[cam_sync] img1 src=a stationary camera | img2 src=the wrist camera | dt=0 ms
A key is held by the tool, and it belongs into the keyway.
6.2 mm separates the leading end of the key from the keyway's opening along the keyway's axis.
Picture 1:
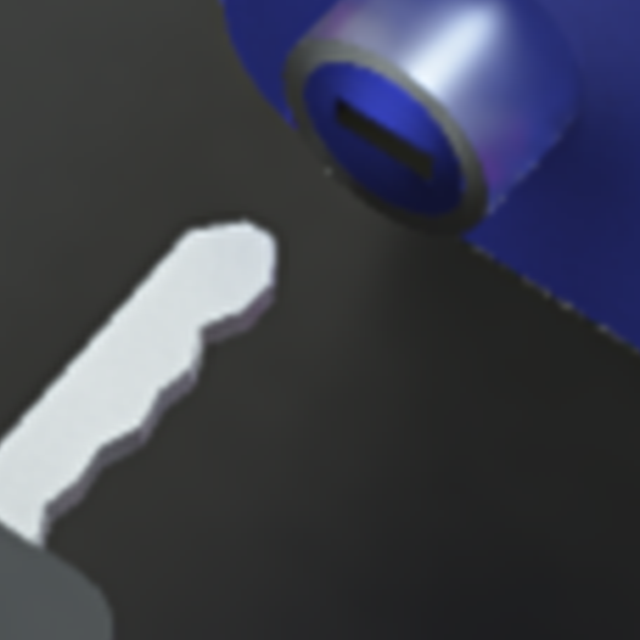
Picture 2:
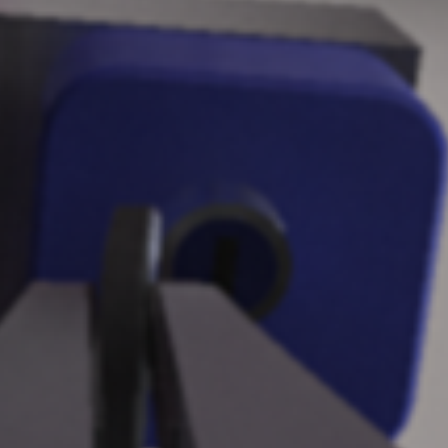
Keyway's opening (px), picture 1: (383, 138)
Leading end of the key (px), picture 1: (260, 241)
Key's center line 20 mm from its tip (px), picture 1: (93, 432)
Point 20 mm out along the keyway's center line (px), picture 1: (214, 317)
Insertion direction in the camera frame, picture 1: [0.65, -0.60, 0.47]
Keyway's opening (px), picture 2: (224, 267)
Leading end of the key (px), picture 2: (146, 232)
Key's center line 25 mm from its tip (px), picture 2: (135, 291)
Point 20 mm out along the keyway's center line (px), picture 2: (238, 316)
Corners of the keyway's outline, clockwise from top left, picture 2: (215, 235), (240, 237), (232, 299), (208, 297)
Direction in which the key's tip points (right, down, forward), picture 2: [0.12, -0.25, 0.96]
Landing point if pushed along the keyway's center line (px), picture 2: (144, 219)
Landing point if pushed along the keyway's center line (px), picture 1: (311, 187)
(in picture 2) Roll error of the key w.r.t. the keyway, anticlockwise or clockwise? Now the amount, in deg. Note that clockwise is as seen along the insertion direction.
4° anticlockwise
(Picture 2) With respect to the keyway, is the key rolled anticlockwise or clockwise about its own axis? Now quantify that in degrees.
4° anticlockwise
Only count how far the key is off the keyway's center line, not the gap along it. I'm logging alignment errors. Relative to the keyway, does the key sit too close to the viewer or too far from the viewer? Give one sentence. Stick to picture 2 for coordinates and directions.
It sits too close to the viewer.
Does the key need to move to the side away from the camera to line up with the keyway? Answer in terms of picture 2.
Yes
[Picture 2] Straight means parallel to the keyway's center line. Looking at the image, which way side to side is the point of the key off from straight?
Right
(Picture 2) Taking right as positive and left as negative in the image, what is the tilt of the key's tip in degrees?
5°
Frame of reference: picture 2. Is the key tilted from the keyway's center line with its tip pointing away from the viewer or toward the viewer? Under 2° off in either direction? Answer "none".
none
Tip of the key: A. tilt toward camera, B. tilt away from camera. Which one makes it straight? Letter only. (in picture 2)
A
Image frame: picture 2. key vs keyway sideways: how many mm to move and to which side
8.9 mm, right
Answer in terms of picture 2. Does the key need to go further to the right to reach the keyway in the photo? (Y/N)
Y
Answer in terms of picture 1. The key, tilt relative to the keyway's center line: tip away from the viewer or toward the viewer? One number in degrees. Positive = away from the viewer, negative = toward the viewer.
-5
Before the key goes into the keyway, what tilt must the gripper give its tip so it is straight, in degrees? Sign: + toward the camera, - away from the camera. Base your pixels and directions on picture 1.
-5°
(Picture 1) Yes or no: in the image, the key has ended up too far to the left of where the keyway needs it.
Yes
